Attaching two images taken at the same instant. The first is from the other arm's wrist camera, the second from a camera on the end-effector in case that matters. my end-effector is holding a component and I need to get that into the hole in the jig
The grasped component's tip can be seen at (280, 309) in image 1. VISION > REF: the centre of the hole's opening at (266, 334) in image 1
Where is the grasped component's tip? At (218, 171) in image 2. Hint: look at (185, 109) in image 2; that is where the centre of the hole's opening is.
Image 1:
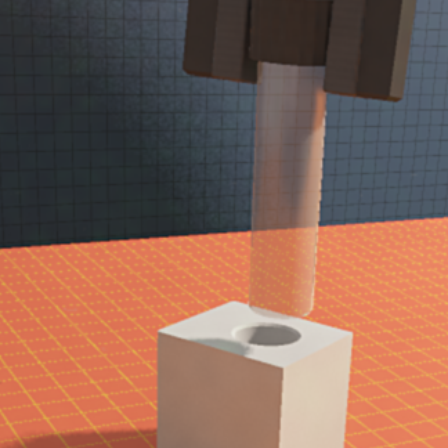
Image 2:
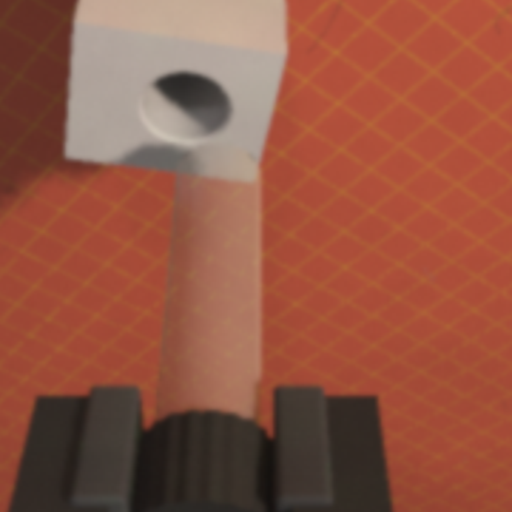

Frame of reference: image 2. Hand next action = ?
Shift the component 7 mm left and 7 mm to the near side. Then guide it straight in.
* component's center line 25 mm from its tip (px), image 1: (285, 213)
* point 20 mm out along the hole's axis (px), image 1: (269, 261)
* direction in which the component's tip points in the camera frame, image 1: [-0.08, 0.92, 0.39]
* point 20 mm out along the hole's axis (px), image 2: (179, 178)
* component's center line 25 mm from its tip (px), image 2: (214, 266)
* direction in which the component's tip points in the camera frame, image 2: [0.00, -0.70, 0.71]
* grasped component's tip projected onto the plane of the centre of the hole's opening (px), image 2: (220, 137)
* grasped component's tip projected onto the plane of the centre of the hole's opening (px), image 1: (278, 346)
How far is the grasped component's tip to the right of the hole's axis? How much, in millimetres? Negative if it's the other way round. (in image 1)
3
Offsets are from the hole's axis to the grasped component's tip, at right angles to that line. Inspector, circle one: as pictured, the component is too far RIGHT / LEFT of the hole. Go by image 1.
Right
